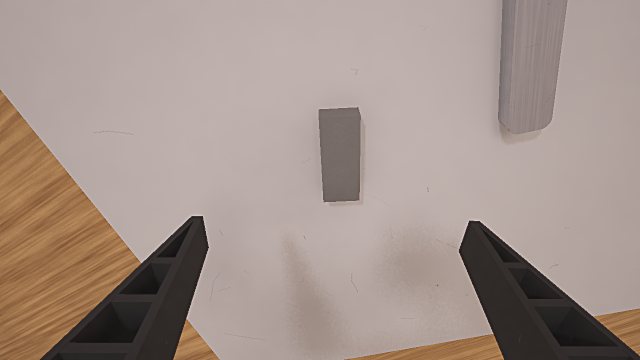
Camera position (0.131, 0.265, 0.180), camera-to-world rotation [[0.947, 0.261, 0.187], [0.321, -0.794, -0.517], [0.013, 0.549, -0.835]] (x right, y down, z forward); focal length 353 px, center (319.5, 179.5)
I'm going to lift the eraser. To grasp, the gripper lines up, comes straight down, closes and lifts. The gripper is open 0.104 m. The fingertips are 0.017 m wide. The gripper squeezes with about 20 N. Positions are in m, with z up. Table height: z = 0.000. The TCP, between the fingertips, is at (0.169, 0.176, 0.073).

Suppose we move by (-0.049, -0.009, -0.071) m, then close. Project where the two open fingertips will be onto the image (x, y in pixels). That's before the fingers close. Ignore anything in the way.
(148, 136) and (335, 140)

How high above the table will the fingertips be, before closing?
0.001 m

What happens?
A finger hits the eraser on the way in.
